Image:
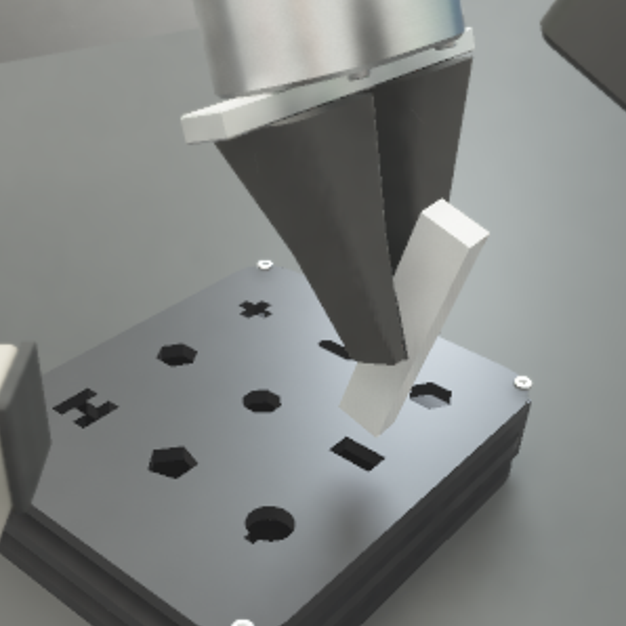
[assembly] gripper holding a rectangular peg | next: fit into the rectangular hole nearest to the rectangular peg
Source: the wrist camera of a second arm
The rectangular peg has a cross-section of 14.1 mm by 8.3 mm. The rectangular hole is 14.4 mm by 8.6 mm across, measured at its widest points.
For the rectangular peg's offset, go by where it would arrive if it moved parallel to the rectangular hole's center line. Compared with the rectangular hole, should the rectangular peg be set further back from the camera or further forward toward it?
Further forward
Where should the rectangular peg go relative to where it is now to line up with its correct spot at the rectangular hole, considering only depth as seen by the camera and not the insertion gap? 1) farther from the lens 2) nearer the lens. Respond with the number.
2
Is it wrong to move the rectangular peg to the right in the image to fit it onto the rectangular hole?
Yes
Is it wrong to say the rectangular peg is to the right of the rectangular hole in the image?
No
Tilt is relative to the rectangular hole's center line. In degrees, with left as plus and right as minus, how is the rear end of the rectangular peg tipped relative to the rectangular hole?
-12°
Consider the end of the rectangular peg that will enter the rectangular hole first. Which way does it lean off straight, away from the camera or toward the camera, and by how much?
Away from the camera, 12°
